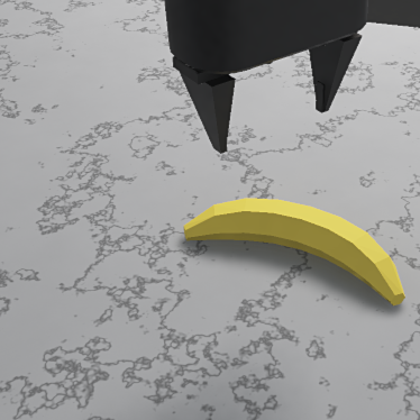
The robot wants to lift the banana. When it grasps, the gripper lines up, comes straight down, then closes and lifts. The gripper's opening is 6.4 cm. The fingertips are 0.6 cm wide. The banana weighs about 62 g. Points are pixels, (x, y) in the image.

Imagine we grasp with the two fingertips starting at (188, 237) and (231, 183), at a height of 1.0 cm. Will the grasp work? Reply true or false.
false
